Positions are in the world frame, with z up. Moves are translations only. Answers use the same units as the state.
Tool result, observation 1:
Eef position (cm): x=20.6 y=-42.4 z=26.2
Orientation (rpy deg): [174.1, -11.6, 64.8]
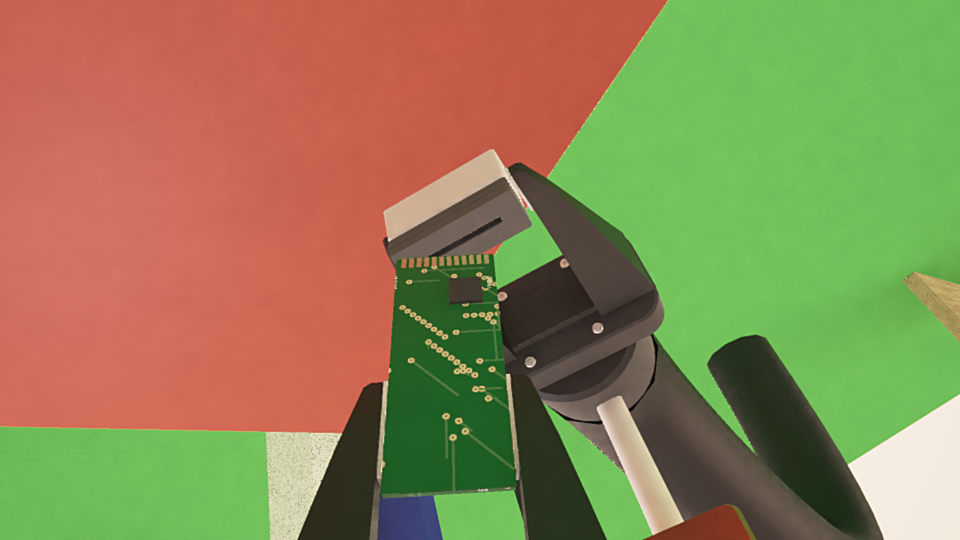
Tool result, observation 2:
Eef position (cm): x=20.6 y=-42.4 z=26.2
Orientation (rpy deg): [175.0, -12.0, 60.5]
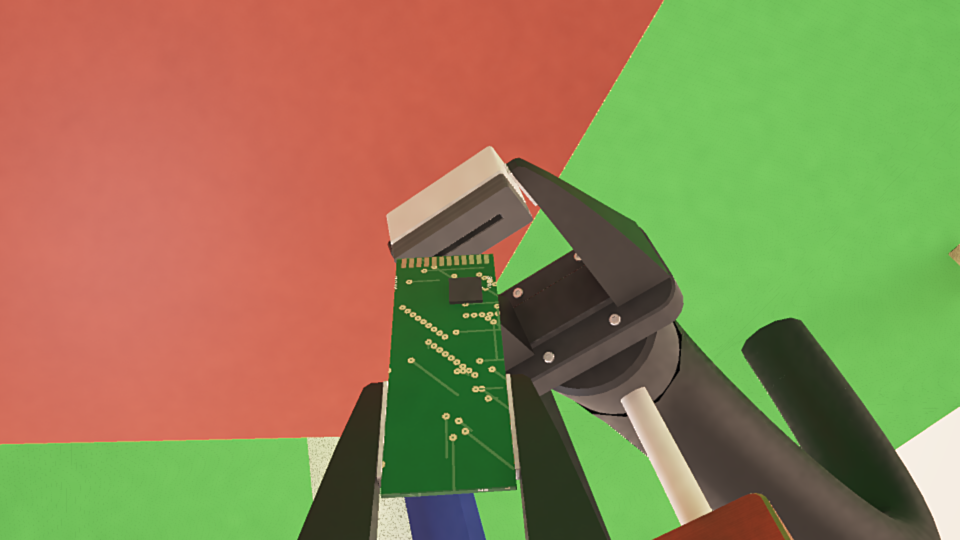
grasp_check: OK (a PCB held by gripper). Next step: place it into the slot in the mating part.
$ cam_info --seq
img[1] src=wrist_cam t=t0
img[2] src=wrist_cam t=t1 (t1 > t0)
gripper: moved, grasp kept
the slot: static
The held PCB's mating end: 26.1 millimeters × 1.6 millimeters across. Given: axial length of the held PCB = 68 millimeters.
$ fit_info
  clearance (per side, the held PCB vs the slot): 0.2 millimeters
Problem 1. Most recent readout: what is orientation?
[175.0, -12.0, 60.5]
